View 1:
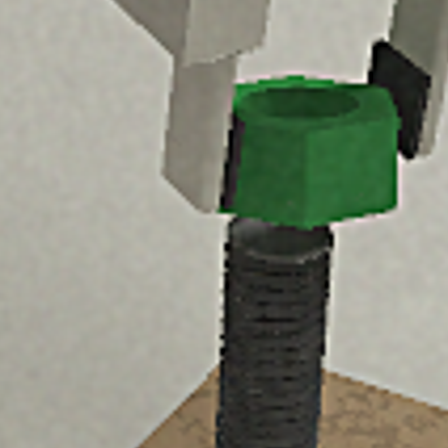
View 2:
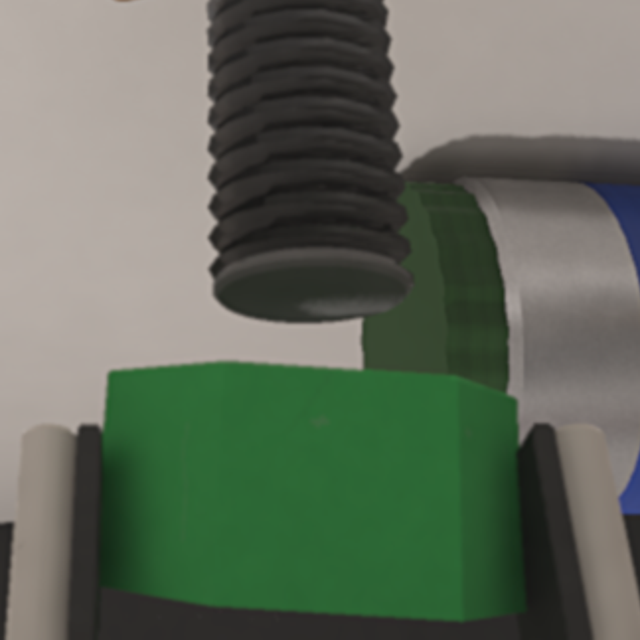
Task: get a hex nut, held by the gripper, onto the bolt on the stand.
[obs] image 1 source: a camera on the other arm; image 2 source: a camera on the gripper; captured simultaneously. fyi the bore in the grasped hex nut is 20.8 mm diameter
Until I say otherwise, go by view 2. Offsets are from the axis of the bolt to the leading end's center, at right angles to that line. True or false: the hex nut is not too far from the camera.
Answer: True

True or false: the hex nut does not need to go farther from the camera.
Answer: False

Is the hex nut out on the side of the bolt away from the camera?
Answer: No

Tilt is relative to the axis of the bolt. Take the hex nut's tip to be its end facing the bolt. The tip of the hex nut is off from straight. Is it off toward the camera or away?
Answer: toward

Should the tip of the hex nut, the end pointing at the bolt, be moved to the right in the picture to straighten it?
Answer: No

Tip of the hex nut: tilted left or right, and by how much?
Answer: Right by 5°
